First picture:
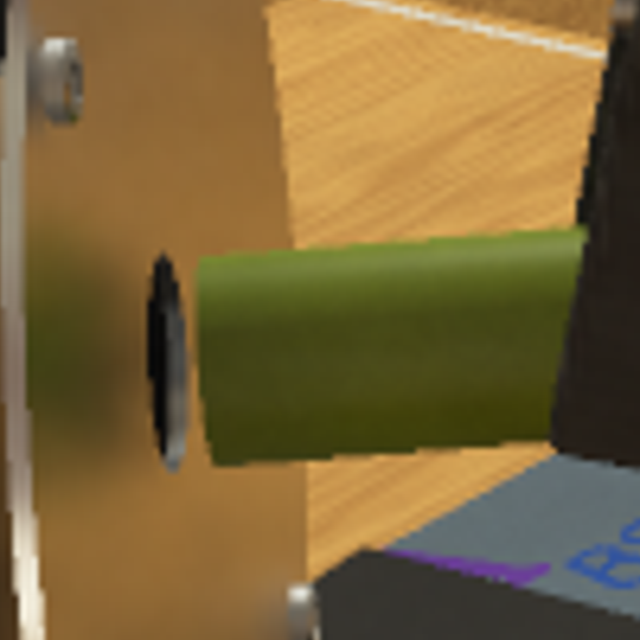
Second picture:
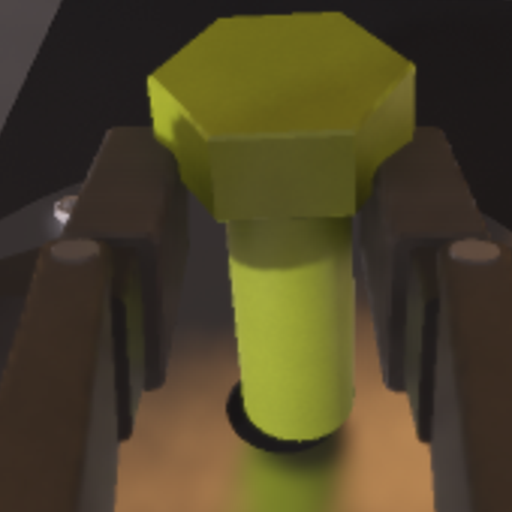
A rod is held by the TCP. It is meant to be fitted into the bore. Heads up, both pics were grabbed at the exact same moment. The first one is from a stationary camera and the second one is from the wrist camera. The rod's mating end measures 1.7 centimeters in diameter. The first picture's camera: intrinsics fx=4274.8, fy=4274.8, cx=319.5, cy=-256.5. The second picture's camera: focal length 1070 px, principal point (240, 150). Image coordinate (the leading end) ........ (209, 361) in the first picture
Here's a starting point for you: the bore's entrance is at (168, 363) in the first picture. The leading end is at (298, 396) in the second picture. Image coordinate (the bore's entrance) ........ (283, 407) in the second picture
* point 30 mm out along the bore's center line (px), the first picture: (534, 343)
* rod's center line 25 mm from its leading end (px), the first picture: (517, 337)
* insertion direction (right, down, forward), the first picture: [-0.99, 0.07, 0.14]
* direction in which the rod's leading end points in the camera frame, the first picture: [-0.99, 0.09, 0.09]
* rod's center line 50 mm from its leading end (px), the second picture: (283, 125)
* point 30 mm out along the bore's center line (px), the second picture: (284, 262)
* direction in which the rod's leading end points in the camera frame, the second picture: [0.07, 0.81, 0.58]
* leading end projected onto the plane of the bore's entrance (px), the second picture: (298, 413)
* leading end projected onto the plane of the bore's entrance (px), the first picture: (162, 364)
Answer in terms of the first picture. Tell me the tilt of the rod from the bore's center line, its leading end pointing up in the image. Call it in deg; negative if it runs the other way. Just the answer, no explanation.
-1
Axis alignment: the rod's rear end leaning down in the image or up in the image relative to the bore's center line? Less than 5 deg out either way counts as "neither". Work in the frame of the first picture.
neither
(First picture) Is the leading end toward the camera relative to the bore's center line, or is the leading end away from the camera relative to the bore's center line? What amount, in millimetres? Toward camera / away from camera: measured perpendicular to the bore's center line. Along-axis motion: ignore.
toward, 2.6 mm
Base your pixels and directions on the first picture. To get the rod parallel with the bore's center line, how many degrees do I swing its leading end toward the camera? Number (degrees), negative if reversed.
-3
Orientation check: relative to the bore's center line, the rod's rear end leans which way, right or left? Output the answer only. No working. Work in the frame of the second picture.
left
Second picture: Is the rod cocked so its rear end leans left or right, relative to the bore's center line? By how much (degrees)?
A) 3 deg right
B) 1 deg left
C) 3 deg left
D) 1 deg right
C
